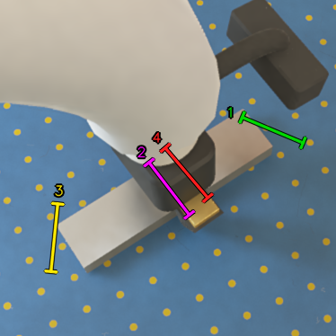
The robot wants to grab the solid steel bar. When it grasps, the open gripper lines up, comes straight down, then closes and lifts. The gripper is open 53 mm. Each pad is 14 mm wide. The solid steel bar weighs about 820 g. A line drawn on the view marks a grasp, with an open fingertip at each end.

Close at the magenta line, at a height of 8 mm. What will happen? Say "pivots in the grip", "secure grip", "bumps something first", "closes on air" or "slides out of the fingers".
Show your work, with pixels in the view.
Open fingertips: (149, 162) and (189, 214)
Way in: clear.
The fingers overlap it by 8 mm from their tips.
Width at the pads: 39 mm
Once gripped, the pads press on it head-on.
Weight: about 820 g
Center of mass: (167, 188), 1 mm horizontally from the middle of where it's gripped
The pads can hold that.
Answer: secure grip
